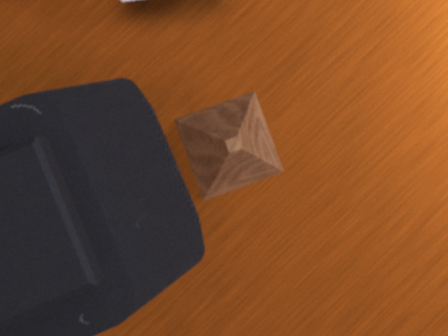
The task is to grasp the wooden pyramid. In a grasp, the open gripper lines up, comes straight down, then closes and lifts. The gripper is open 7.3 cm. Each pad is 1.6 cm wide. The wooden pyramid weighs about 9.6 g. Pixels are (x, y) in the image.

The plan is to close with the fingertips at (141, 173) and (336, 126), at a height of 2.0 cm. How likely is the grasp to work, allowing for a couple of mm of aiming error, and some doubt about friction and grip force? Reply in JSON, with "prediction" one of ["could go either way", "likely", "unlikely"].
{"prediction": "likely"}
